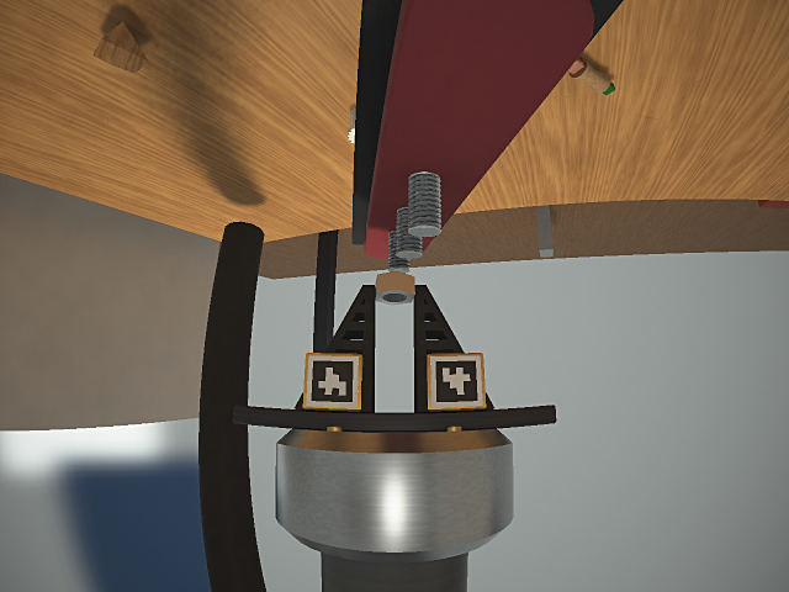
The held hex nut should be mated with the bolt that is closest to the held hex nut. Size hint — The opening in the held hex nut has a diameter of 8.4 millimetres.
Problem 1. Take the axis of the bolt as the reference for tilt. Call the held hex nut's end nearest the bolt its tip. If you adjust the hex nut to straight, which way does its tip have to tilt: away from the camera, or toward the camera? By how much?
Toward the camera, 14 degrees
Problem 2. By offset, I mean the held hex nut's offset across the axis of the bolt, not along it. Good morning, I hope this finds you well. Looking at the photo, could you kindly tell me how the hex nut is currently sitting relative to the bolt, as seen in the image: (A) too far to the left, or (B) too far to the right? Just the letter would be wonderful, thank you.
A
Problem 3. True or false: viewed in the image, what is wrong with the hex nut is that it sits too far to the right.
False
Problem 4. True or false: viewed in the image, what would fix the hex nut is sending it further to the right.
True
